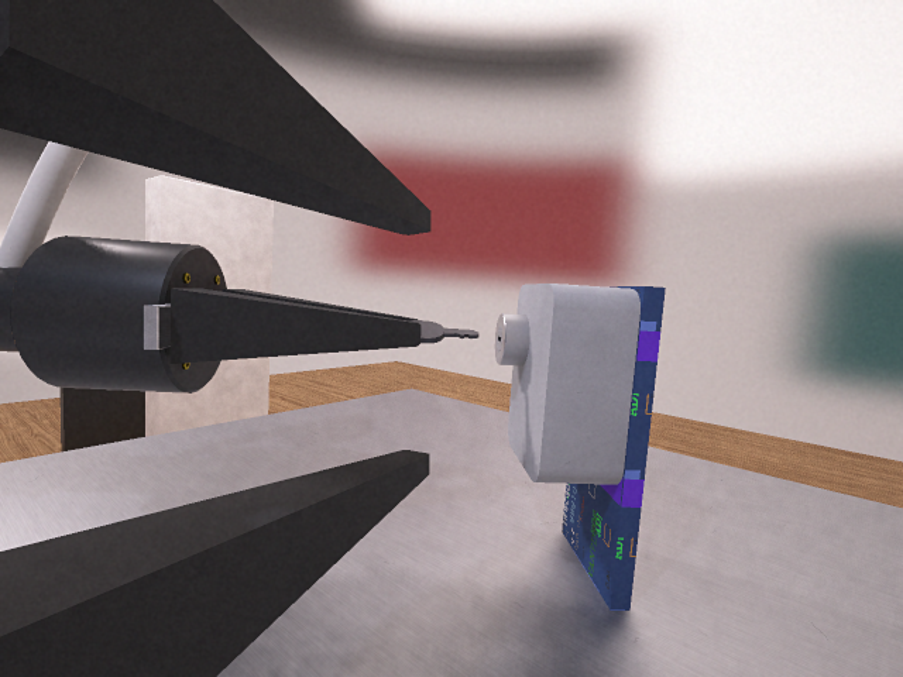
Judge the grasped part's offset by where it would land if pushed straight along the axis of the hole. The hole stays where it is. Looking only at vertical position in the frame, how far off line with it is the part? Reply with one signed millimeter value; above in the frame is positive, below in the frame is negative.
+1 mm
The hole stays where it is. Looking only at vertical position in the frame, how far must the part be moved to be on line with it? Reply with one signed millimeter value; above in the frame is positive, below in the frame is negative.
-1 mm
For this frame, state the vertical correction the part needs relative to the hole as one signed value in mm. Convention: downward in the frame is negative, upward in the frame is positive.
-1 mm
